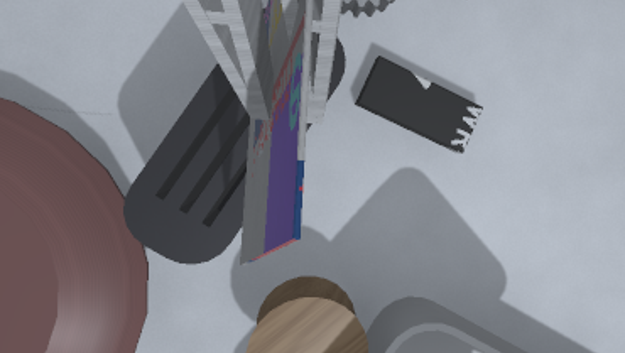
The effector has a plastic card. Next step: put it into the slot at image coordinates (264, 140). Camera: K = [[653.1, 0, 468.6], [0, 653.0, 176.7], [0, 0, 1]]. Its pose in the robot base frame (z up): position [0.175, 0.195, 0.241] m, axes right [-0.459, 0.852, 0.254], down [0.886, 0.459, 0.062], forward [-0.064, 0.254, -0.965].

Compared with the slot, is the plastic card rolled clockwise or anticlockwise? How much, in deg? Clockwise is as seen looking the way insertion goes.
29° anticlockwise

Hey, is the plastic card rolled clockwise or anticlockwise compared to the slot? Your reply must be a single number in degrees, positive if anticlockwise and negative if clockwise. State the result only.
29

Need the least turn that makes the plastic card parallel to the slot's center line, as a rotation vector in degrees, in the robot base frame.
[2, 15, 0]

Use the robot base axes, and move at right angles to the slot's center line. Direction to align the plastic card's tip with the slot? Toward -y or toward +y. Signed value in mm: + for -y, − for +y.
-0.7

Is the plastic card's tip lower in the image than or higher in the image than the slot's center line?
Lower

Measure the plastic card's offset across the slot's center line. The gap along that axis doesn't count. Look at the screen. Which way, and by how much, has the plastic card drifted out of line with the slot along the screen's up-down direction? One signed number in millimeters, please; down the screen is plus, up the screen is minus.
+3.2 mm

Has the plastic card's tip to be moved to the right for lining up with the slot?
Yes

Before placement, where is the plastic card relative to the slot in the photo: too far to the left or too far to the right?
It's too far to the left.

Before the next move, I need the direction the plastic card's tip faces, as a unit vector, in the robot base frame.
[0.26, -0.03, -0.96]

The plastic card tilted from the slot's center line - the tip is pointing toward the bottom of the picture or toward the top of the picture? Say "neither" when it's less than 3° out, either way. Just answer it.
Down

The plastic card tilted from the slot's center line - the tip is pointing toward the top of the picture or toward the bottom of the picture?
Down

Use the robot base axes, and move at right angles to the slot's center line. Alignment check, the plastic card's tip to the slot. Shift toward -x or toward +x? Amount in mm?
4.0 mm -x

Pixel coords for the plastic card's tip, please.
(249, 153)

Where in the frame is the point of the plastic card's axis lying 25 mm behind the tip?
(259, 130)

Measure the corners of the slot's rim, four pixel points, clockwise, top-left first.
(317, 54), (324, 59), (209, 227), (201, 222)

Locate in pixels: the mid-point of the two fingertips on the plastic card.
(290, 107)

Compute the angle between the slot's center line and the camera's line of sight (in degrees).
3

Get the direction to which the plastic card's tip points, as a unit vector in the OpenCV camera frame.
[-0.39, 0.16, 0.91]

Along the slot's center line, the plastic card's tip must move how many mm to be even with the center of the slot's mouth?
Unclear when looking along the axis: probably 4 to 24 mm. A look from the side would settle it.

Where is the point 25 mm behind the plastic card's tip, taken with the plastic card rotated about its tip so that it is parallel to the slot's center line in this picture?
(240, 157)

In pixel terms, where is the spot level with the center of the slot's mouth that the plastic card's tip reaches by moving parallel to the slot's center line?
(254, 151)

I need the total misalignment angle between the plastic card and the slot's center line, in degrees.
15
